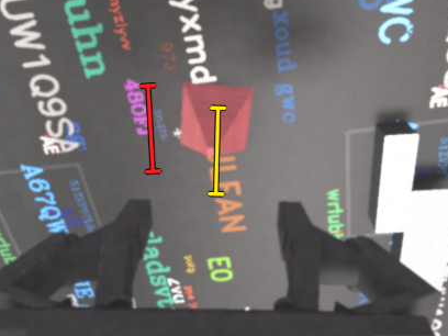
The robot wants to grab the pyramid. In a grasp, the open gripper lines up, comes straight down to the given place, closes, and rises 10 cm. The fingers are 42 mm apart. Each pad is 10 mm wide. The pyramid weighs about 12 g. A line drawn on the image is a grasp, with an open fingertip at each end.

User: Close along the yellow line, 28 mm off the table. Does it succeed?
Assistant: Yes.
